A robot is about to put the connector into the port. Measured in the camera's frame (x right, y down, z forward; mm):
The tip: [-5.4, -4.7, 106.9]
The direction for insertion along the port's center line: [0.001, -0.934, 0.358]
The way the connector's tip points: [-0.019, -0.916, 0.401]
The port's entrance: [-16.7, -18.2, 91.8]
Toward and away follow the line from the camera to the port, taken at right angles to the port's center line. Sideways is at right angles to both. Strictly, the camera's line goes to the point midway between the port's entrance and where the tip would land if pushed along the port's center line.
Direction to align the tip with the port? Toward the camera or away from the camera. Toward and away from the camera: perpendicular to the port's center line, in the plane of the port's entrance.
toward

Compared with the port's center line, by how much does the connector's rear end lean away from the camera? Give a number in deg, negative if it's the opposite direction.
-3

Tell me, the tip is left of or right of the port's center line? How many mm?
right, 13.6 mm

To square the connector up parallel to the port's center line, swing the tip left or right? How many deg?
right, 1 degree
